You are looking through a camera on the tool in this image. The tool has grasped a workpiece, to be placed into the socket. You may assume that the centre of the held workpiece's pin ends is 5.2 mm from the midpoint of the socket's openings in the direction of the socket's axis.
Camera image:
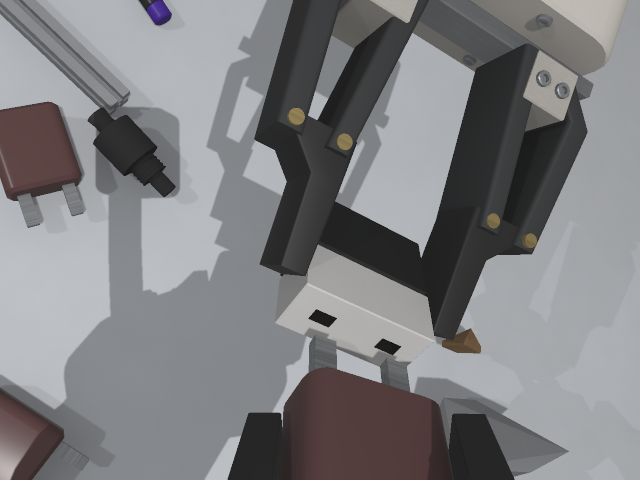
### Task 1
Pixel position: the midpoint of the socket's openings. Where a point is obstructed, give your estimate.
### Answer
(355, 332)
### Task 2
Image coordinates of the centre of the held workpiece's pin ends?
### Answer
(358, 352)
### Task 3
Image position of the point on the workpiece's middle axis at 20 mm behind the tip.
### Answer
(362, 413)
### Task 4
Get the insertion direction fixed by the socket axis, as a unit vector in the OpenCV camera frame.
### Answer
[0.01, -0.62, 0.78]
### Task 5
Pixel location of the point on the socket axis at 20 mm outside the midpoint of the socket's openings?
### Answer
(357, 391)
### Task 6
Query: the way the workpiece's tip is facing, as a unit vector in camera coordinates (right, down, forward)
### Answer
[0.00, -0.61, 0.79]
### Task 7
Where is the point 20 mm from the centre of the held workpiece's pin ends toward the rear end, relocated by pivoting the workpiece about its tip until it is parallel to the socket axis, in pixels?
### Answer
(360, 414)
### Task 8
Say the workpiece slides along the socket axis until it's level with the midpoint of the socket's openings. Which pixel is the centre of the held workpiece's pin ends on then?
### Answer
(358, 338)
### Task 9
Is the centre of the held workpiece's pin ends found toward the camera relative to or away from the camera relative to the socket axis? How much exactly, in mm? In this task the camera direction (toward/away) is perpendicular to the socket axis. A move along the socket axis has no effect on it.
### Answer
2.2 mm away
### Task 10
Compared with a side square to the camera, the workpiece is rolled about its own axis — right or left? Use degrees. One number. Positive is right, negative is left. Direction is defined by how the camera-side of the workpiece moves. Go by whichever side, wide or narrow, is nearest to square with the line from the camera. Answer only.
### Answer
29.8
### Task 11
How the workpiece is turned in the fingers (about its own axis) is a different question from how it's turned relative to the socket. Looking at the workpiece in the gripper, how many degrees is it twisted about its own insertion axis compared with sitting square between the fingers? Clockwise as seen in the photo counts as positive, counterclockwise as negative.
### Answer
26.2°
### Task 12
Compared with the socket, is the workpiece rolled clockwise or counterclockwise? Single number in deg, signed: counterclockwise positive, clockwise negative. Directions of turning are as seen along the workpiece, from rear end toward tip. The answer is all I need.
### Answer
6.0
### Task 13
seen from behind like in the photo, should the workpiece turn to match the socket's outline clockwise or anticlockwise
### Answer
clockwise
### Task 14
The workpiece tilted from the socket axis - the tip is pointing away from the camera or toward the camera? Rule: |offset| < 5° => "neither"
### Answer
neither
